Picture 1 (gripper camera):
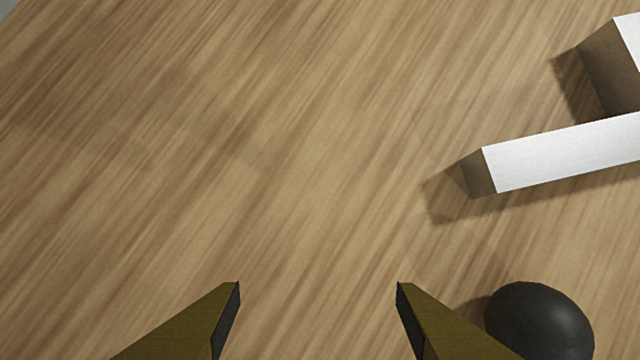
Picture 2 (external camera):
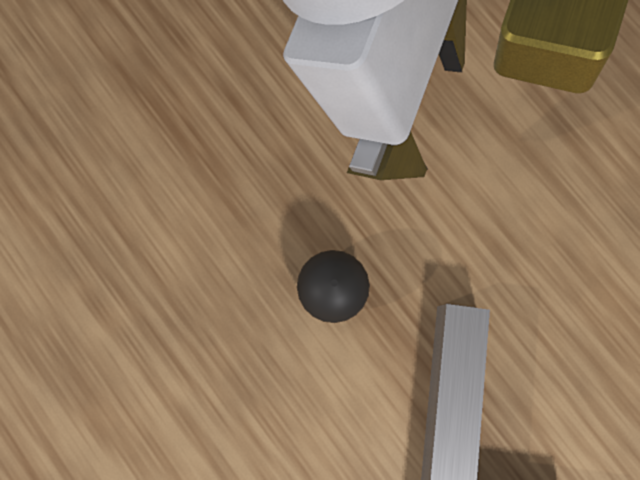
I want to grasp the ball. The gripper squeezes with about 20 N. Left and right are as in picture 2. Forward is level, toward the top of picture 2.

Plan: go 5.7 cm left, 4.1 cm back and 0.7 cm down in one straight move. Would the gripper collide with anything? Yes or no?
No
